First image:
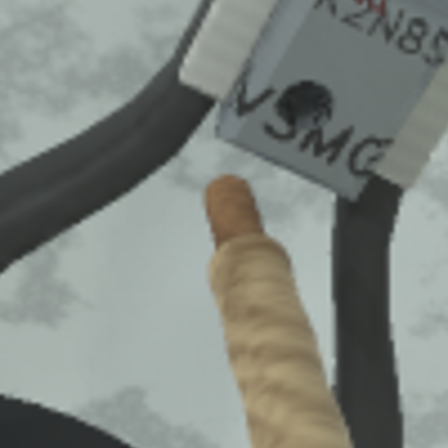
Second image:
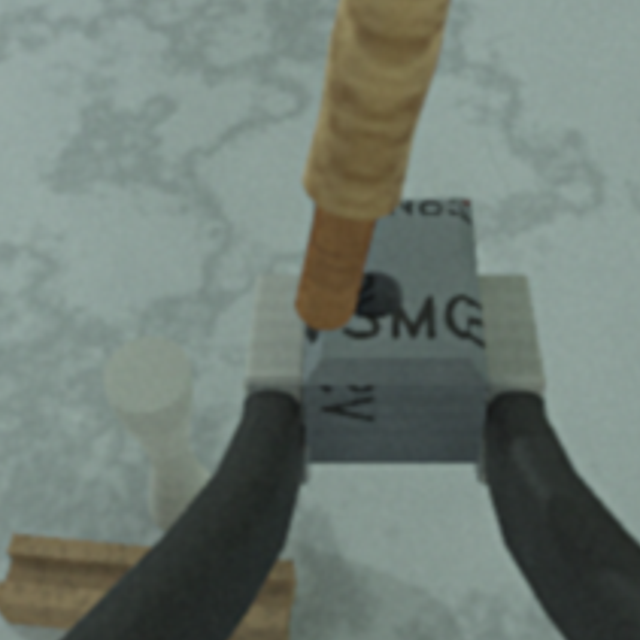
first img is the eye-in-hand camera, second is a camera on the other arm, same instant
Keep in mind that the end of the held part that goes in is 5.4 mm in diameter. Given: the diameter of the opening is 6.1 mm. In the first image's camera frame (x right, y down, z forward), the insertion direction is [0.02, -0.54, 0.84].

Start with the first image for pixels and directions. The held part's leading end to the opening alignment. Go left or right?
Right

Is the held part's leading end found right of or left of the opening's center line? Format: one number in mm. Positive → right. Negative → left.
-7.7

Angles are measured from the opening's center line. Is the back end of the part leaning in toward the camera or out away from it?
toward

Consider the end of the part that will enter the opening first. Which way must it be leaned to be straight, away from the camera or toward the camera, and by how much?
Toward the camera, 2°

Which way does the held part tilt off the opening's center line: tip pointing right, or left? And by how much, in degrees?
Left, 12°

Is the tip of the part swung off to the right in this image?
No.

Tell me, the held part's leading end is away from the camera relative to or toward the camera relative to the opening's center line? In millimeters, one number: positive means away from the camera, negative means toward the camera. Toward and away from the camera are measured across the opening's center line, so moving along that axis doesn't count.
6.7

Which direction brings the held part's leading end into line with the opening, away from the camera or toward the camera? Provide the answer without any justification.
Toward
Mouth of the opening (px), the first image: (306, 105)
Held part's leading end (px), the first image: (227, 195)
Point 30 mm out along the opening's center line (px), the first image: (298, 255)
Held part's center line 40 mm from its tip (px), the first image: (296, 428)
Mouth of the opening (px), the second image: (374, 294)
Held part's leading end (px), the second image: (323, 309)
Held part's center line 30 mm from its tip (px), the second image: (389, 29)
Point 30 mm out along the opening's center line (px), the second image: (374, 69)
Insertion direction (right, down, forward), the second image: [0.00, 0.75, 0.66]
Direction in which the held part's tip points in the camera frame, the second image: [-0.19, 0.81, 0.56]
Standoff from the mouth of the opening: 9.6 mm
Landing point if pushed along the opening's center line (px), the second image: (326, 371)
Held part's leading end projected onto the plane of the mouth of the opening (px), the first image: (233, 151)

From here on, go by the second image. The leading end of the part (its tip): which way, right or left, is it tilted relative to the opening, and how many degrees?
Left, 11°

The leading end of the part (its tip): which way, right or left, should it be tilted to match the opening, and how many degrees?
Right, 11°
